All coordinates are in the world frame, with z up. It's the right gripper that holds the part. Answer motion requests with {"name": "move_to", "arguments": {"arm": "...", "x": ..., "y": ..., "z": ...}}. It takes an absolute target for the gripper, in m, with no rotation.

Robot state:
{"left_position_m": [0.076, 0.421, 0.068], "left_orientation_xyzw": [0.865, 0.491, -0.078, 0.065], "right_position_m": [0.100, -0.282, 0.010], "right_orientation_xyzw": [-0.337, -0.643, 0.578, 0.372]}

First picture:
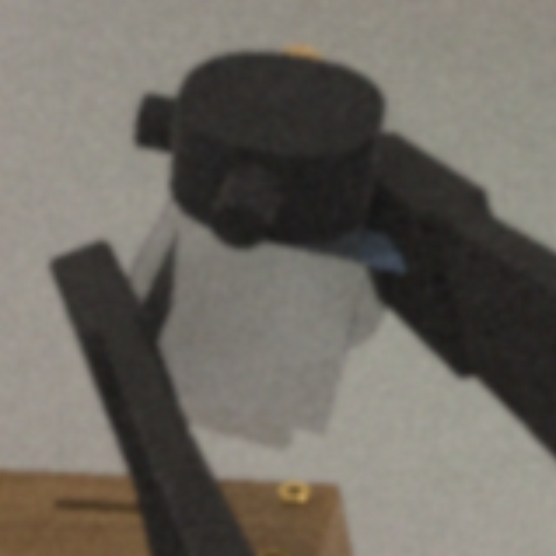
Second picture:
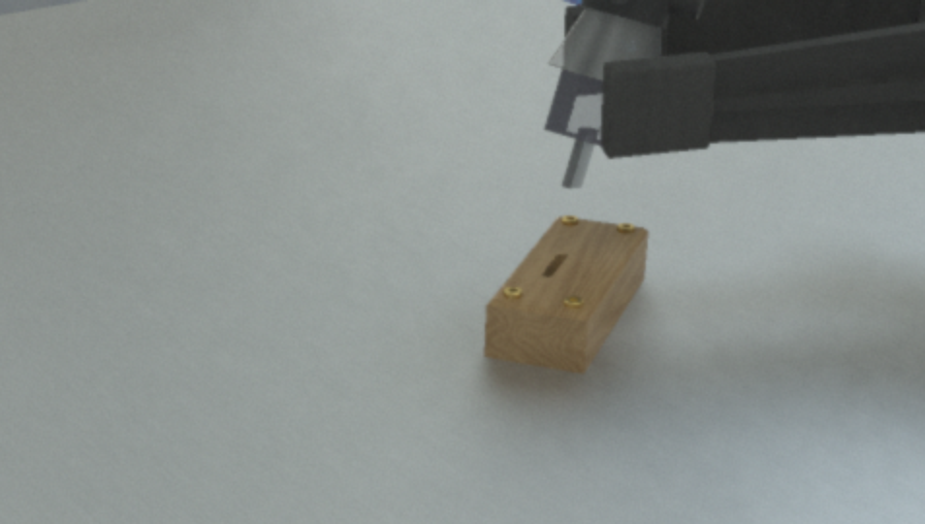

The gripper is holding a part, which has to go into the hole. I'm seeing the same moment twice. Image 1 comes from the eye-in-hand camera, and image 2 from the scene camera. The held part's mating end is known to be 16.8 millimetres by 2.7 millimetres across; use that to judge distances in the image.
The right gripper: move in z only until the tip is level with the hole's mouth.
{"name": "move_to", "arguments": {"arm": "right", "x": 0.100, "y": -0.282, "z": -0.003}}

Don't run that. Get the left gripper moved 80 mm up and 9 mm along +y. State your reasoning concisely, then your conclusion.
Now at [0.076, 0.421, 0.068]
Move by [0.000, 0.009, 0.080]
x: 0.076 + 0.000 = 0.076
y: 0.421 + 0.009 = 0.430
z: 0.068 + 0.080 = 0.148
Final answer: {"name": "move_to", "arguments": {"arm": "left", "x": 0.076, "y": 0.430, "z": 0.148}}
